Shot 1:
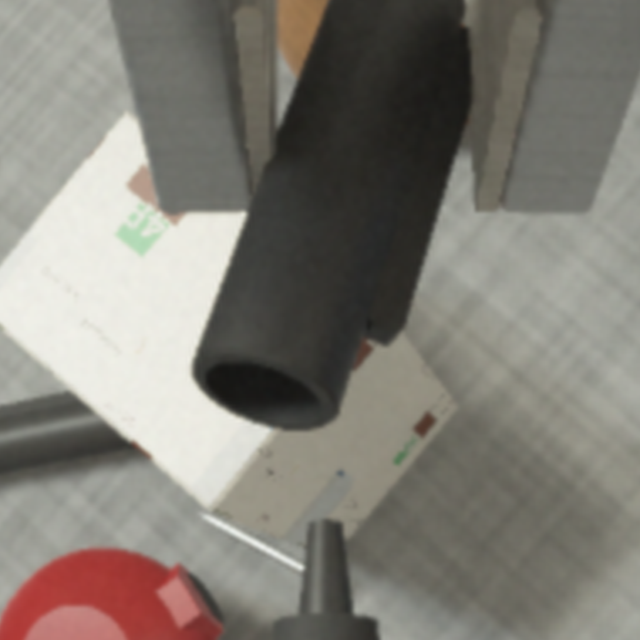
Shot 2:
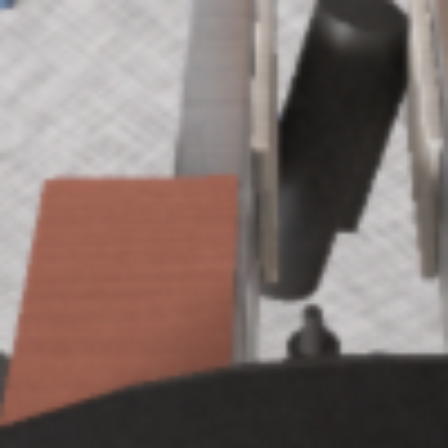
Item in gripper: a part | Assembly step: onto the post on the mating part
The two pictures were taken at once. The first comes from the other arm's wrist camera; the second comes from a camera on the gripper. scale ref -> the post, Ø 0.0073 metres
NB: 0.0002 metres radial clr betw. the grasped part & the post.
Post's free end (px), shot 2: (312, 310)
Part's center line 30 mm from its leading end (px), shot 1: (382, 47)
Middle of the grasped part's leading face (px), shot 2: (277, 275)
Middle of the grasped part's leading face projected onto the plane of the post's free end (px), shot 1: (262, 516)
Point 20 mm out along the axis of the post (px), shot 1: (322, 234)
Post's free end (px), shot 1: (325, 523)
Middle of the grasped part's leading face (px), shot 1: (263, 394)
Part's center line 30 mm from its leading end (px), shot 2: (348, 53)
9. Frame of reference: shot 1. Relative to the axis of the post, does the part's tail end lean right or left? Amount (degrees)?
Right, 16°
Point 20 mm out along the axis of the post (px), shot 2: (308, 187)
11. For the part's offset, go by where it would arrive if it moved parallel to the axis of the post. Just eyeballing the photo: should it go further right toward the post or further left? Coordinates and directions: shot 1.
It should go further right.
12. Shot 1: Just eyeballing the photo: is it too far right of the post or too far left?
It's too far left.
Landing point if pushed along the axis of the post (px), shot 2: (280, 322)
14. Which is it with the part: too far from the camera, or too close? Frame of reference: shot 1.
Too close to the camera, 1.8 mm.
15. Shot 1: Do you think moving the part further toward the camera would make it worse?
Yes
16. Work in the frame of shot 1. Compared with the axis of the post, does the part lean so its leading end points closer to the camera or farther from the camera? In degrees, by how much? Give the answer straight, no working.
Closer, 8°
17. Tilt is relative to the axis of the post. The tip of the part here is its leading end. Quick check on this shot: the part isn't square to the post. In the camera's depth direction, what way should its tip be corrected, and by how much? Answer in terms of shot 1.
Away from the camera, 8°
